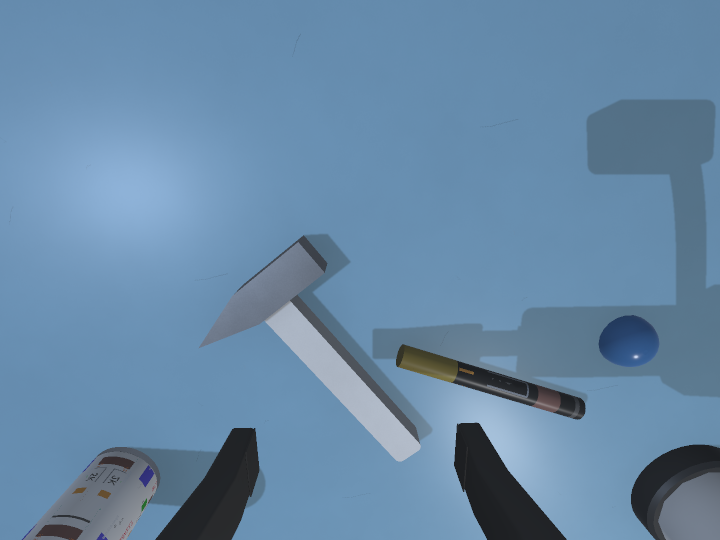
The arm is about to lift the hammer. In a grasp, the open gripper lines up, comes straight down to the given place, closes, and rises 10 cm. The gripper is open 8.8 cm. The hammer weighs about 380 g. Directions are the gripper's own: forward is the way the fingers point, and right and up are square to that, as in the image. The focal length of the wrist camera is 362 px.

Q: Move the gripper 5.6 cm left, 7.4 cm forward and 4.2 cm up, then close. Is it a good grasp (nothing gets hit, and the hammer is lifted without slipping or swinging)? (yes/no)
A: no
